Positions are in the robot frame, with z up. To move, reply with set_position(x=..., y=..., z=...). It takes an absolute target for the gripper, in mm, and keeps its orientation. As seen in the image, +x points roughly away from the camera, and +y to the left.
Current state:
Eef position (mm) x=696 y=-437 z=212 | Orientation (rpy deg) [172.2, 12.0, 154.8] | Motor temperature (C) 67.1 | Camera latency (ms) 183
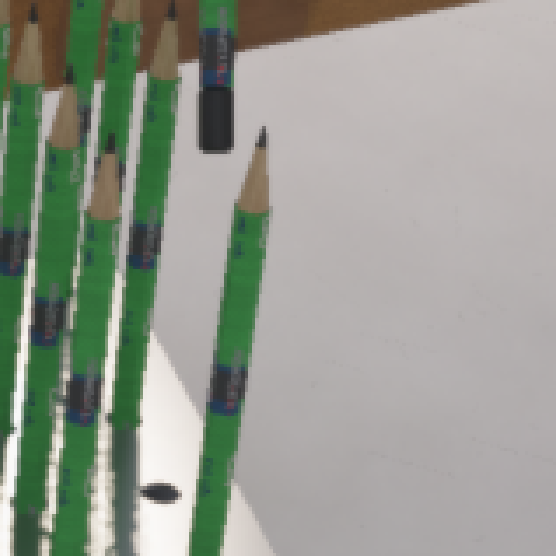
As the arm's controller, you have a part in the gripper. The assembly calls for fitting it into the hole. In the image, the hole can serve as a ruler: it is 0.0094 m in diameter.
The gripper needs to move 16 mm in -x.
set_position(x=680, y=-437, z=212)
